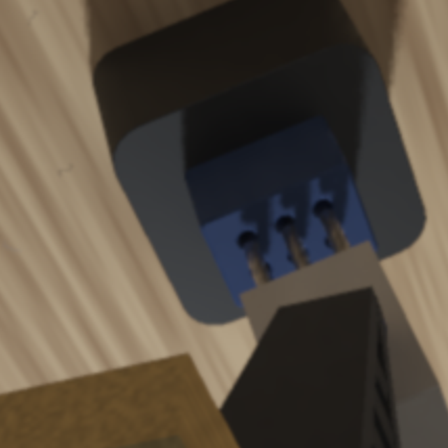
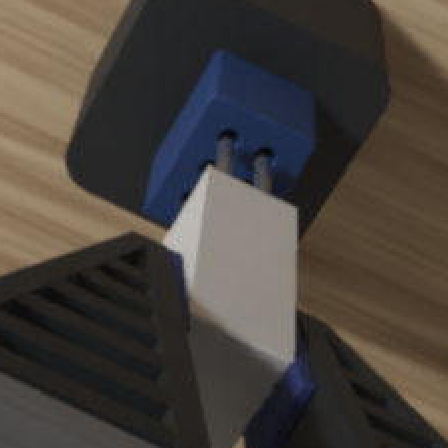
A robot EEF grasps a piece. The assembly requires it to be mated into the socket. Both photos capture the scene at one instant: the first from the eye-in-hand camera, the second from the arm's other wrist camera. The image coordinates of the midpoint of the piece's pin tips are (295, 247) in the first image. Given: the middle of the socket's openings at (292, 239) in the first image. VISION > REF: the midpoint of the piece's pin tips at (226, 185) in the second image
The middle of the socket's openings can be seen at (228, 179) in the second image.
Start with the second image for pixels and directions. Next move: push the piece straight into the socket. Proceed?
Yes. It's lined up and straight, so slide it straight in.
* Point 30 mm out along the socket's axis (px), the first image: (353, 389)
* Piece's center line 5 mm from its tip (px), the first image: (305, 269)
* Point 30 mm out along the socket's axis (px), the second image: (213, 329)
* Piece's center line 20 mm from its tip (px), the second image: (215, 281)
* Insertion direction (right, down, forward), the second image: [0.13, -0.39, 0.91]
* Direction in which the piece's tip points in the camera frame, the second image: [0.13, -0.40, 0.91]
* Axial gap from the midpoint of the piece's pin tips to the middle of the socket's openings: 1.6 mm
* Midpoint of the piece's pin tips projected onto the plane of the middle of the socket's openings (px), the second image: (226, 179)
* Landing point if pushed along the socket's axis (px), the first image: (292, 240)
